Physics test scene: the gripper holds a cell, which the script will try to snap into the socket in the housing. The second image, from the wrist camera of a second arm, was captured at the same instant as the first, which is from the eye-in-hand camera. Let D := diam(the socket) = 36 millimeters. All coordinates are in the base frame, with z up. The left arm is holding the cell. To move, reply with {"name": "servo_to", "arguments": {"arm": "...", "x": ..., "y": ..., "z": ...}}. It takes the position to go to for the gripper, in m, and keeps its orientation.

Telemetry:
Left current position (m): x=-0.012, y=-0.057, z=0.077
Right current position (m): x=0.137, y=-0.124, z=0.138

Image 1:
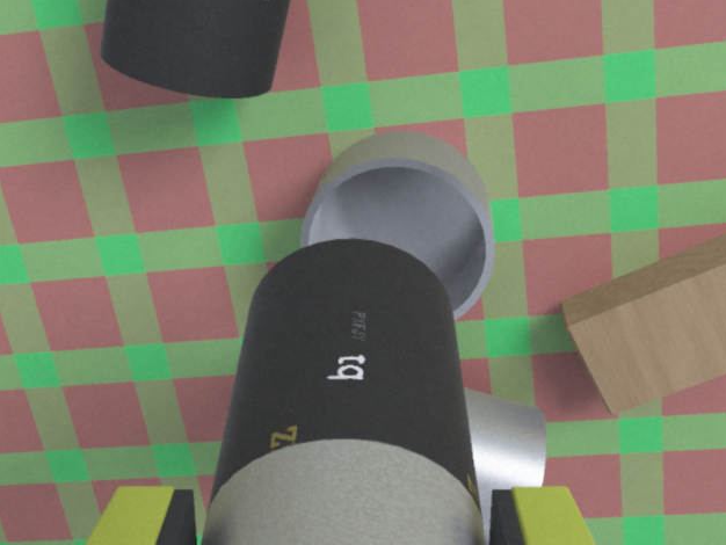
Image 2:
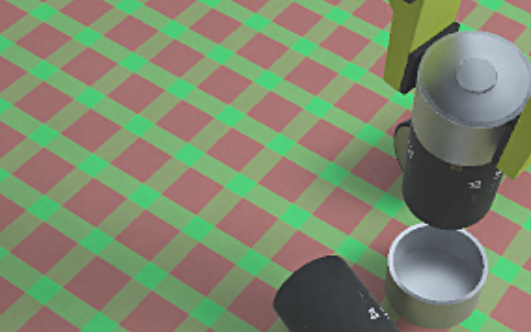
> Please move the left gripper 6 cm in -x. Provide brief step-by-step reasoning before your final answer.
Now at x=-0.012, y=-0.057, z=0.077
Move by x=-0.060, y=0.000, z=0.000
x: -0.012 - 0.060 = -0.072
y: -0.057 + 0.000 = -0.057
z: 0.077 + 0.000 = 0.077
Answer: {"name": "servo_to", "arguments": {"arm": "left", "x": -0.072, "y": -0.057, "z": 0.077}}
